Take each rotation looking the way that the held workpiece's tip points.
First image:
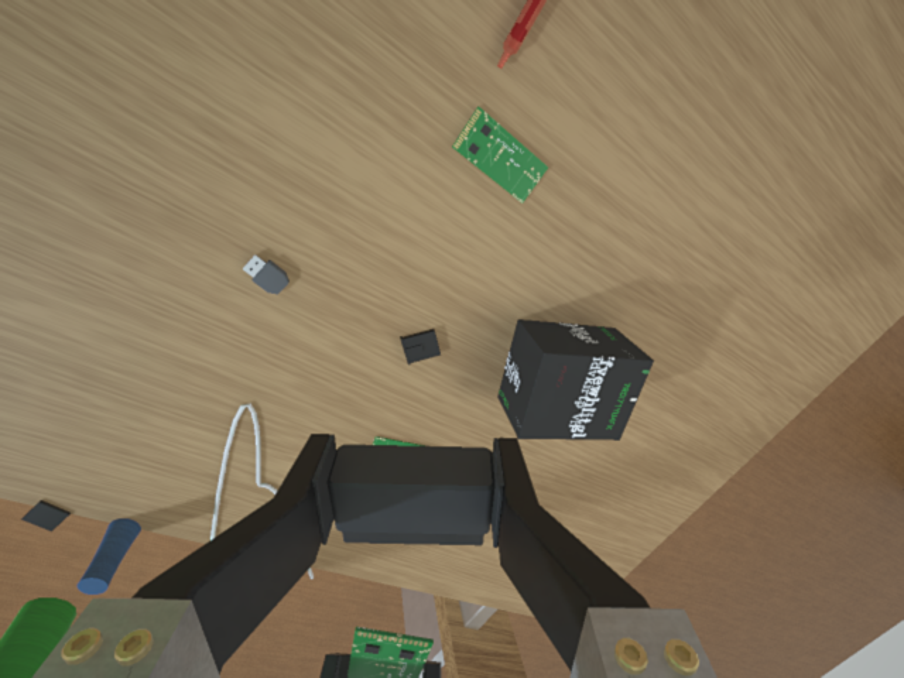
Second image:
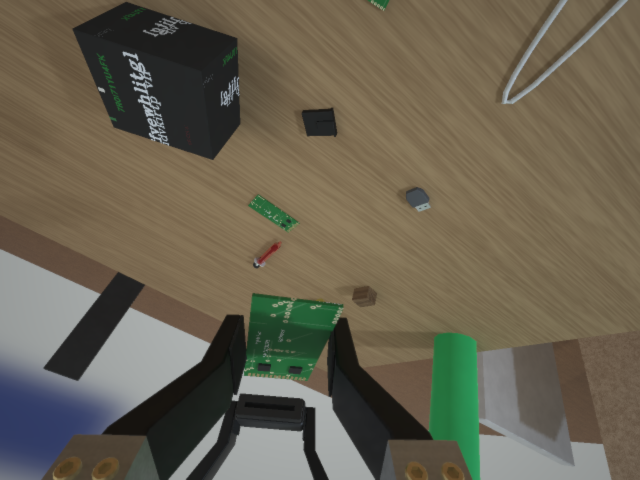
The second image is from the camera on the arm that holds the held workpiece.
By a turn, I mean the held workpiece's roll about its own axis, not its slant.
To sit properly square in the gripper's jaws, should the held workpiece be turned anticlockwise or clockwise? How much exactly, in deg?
0 degrees
